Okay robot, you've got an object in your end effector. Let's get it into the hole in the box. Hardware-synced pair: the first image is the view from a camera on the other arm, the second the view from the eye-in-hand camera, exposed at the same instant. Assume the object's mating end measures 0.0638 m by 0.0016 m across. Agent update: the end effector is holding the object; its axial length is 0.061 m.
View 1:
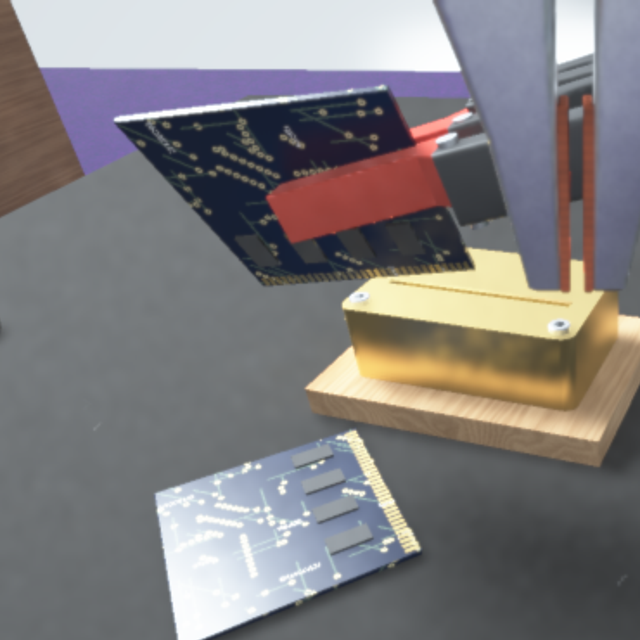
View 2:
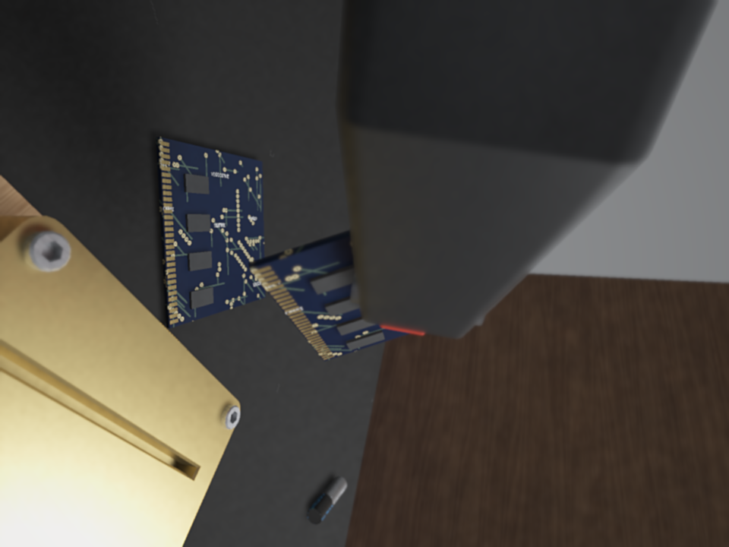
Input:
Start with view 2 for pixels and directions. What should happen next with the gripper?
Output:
Tilt the object's rear end 25.3 degrees toward the bottom of the picture and 11.6 degrees to the near side, pivoting on its leading end. Twist it 13.3 degrees clockwise, as seen from its rear end. Shift the object 28.6 mm toward the bottom of the picture and 27.9 mm to the near side. Then slide it straight in.

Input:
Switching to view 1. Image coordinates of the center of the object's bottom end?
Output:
[367, 276]

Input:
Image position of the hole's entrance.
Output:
[477, 292]

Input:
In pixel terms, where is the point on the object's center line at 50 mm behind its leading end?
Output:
[273, 142]

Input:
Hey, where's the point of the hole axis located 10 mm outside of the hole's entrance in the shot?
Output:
[474, 264]

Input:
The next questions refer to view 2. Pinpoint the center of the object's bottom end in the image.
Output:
[295, 324]

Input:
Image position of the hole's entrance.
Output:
[117, 425]

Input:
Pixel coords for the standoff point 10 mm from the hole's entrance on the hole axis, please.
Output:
[155, 434]

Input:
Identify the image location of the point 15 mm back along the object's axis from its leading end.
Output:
[347, 307]

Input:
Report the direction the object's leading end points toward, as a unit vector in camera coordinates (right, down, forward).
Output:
[-0.95, 0.31, 0.00]

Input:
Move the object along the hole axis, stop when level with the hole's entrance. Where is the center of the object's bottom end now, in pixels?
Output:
[228, 317]

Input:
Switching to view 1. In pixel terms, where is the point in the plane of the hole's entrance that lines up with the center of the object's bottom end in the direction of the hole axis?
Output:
[382, 341]

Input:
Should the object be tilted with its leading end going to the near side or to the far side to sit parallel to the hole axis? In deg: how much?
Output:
Near side, 24.1 degrees

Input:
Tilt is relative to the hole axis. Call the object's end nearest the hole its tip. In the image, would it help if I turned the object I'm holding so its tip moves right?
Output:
No

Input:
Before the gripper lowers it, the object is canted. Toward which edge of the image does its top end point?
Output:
Left

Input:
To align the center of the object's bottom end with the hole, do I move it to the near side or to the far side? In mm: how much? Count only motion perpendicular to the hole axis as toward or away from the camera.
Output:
Far side, 24.0 mm

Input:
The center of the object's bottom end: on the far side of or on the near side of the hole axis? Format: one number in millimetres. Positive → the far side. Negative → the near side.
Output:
-24.0
